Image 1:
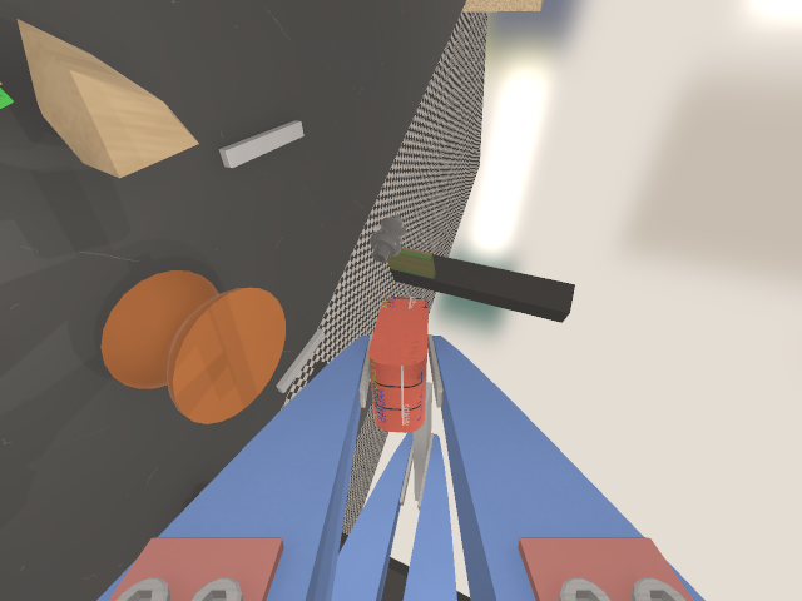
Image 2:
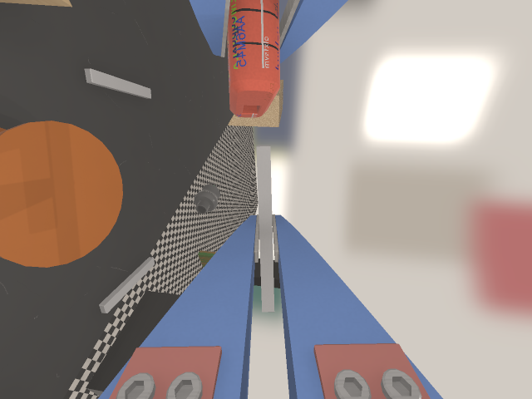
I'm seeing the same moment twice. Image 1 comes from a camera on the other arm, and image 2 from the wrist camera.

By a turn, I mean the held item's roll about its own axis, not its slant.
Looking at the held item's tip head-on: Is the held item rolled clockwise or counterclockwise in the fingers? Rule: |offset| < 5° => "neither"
neither
